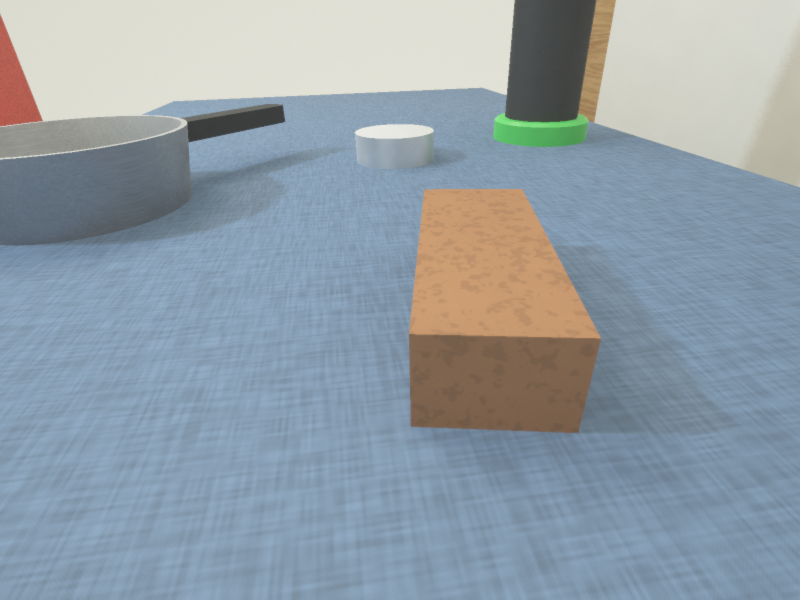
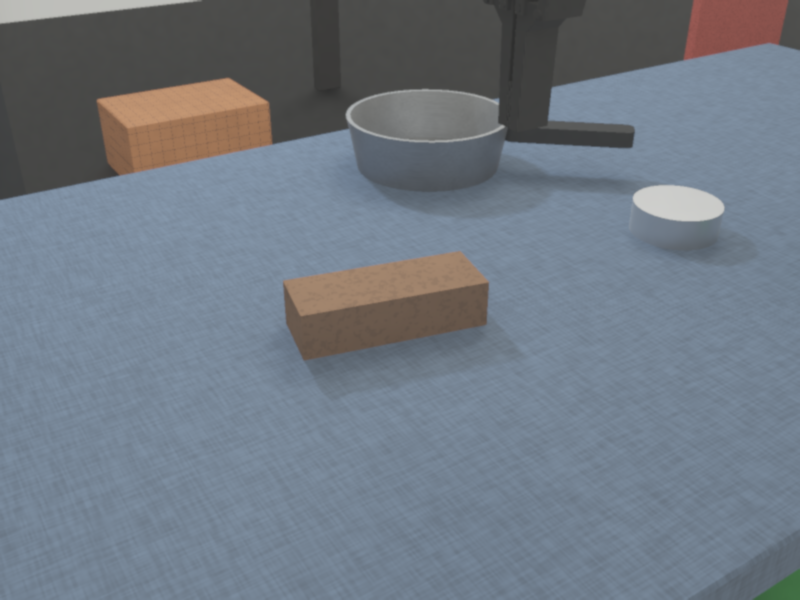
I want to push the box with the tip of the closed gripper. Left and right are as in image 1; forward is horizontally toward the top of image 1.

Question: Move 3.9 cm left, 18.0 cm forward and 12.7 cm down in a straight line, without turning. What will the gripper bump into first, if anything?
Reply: The steel cylinder
